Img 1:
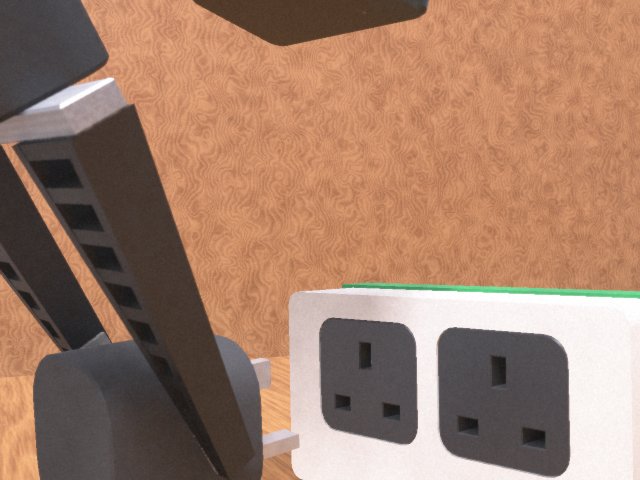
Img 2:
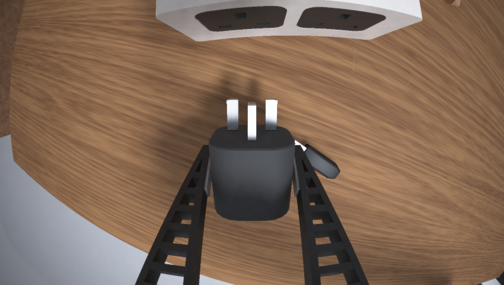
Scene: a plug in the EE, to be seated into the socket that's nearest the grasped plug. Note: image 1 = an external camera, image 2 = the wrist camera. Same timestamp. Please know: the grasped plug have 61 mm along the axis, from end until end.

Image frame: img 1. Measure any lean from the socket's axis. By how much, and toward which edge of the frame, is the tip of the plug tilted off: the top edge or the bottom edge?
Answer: 3° toward the top edge
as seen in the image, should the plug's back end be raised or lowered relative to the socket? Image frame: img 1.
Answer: it should be raised.
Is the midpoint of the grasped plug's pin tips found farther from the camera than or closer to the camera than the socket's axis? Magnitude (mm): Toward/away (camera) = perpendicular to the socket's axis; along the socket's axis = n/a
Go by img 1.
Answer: 3 mm closer
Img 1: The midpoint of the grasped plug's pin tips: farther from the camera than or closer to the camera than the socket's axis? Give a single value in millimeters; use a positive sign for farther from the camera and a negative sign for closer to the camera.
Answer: -3
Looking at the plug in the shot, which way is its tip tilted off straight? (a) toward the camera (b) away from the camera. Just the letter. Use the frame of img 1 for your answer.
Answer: a
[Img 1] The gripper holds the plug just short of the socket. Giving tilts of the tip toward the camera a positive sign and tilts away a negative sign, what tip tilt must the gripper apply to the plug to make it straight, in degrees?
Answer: -4°
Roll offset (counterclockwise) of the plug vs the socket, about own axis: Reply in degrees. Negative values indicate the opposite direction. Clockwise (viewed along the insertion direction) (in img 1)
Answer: -4
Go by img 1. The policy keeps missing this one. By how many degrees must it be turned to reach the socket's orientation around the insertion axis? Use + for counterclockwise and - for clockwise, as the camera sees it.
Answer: 4°
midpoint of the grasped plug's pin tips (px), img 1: (268, 397)
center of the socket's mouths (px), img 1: (365, 378)
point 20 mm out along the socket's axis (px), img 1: (321, 387)
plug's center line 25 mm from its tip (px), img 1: (195, 416)
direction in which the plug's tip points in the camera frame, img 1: [0.76, -0.08, 0.65]
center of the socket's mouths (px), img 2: (242, 20)
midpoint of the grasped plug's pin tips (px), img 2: (251, 101)
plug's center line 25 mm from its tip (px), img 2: (251, 145)
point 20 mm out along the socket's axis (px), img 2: (244, 55)
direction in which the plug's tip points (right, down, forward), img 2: [0.00, -0.94, -0.33]
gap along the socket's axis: 44 mm
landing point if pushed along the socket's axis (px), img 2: (248, 19)
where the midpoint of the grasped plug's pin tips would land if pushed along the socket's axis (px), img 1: (371, 377)
